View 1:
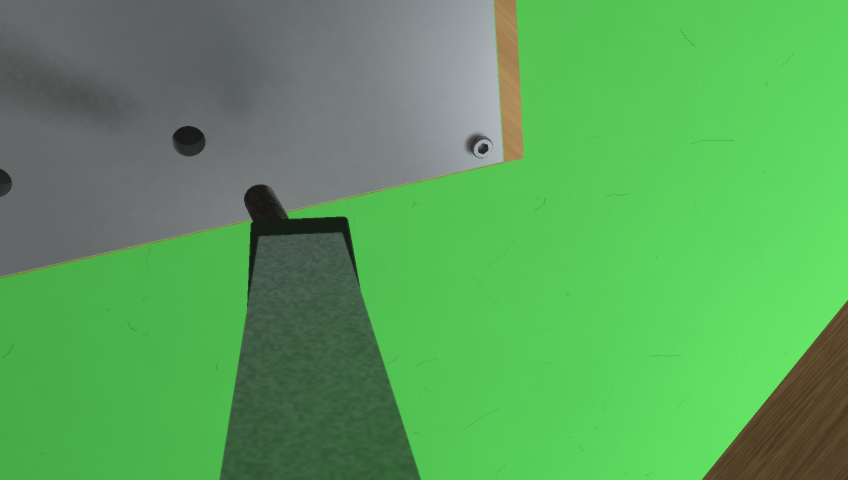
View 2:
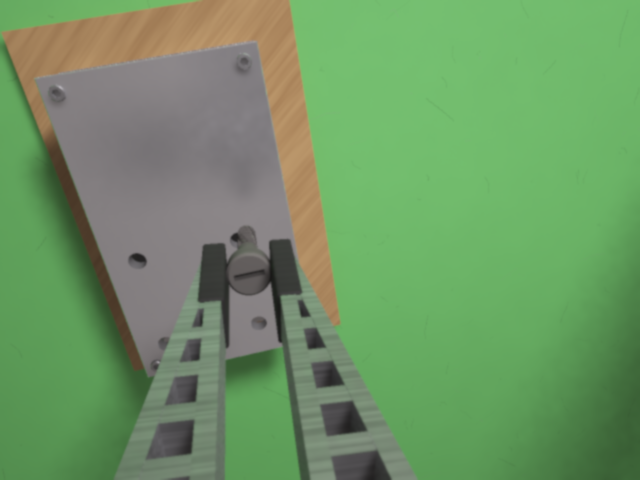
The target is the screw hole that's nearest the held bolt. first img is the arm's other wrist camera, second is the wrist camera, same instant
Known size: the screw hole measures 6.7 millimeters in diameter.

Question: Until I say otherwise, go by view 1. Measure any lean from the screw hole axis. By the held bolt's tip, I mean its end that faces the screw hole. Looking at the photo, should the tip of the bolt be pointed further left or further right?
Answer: It should be pointed further right.

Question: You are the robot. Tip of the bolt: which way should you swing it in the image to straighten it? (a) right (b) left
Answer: a

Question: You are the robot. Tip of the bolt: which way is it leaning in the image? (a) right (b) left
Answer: b

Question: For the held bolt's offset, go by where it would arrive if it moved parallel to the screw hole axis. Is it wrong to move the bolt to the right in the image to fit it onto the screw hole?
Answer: Yes

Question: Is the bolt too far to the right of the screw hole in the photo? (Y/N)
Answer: Y

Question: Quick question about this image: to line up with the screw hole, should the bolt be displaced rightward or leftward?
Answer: It should be displaced leftward.

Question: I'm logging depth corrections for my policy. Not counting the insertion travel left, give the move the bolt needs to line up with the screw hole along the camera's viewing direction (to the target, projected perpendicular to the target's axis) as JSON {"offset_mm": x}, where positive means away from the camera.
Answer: {"offset_mm": -3.8}

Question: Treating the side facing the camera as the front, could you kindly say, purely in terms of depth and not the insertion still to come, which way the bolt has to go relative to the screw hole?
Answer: Toward the front
